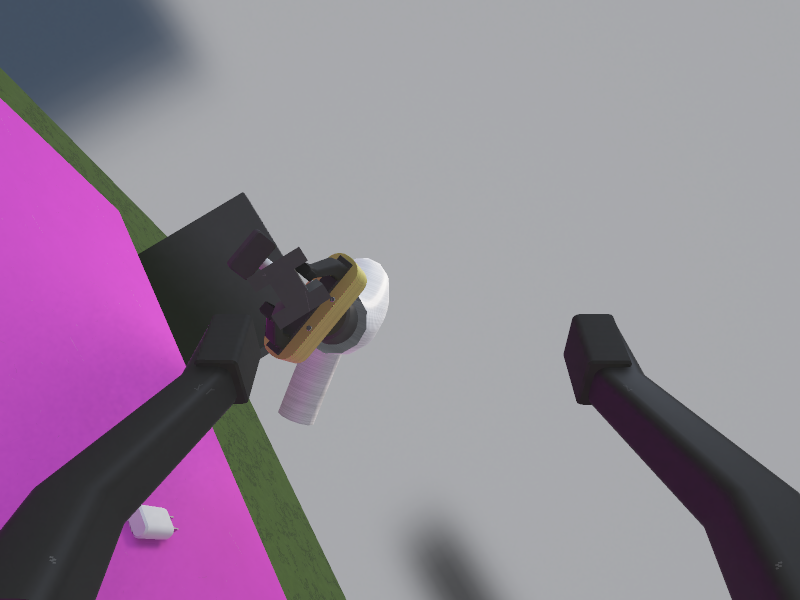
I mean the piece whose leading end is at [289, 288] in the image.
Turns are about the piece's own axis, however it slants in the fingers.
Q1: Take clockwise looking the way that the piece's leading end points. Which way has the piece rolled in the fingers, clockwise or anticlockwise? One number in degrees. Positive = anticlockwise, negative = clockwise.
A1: 18
